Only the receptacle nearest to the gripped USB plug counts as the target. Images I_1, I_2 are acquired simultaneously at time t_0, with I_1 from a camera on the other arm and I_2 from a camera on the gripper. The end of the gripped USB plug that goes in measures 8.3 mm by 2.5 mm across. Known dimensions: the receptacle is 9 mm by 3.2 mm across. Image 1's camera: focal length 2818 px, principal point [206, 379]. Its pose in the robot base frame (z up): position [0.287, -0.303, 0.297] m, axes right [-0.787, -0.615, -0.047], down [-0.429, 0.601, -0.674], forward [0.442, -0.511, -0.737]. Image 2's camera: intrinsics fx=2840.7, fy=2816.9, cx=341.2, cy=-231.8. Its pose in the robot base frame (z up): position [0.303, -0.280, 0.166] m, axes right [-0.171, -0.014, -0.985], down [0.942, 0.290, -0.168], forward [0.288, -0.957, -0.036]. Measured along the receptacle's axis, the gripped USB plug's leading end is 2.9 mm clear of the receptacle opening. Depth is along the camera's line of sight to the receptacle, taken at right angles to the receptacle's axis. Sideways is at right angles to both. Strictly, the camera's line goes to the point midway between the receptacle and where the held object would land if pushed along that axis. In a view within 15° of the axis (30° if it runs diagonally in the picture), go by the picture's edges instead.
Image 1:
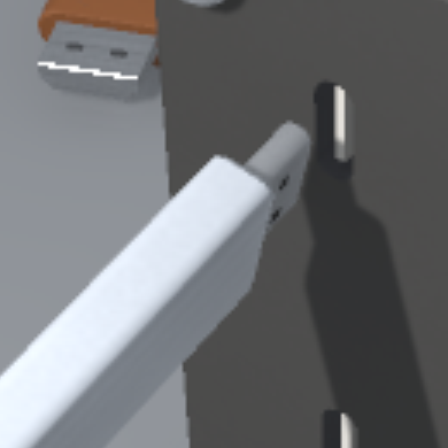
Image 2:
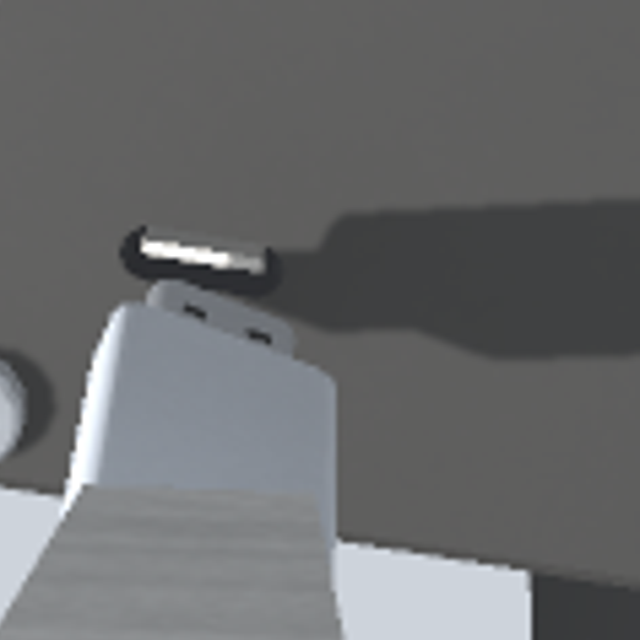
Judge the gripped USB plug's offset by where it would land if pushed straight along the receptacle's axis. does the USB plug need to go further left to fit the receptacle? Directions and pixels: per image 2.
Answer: yes
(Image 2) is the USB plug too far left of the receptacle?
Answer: no
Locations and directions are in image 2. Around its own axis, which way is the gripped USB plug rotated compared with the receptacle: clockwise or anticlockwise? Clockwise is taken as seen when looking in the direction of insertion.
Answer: Clockwise
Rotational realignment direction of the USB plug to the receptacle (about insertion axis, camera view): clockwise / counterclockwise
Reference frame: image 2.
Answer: counterclockwise
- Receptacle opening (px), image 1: [334, 131]
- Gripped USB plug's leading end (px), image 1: [291, 162]
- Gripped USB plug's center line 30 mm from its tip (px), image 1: [33, 434]
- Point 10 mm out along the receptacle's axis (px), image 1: [254, 216]
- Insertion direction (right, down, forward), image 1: [0.57, -0.62, 0.54]
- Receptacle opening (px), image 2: [202, 262]
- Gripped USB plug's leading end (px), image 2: [221, 317]
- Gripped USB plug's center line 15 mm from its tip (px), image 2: [207, 447]
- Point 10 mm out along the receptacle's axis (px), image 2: [191, 340]
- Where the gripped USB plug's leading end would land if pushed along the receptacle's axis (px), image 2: [223, 295]
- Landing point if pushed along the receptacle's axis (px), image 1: [313, 138]
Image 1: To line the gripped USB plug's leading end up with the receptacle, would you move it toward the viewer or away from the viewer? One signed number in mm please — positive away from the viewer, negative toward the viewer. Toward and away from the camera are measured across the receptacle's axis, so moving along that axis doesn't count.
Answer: -2
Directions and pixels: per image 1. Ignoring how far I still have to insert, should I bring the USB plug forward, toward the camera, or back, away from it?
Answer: I should bring it forward.
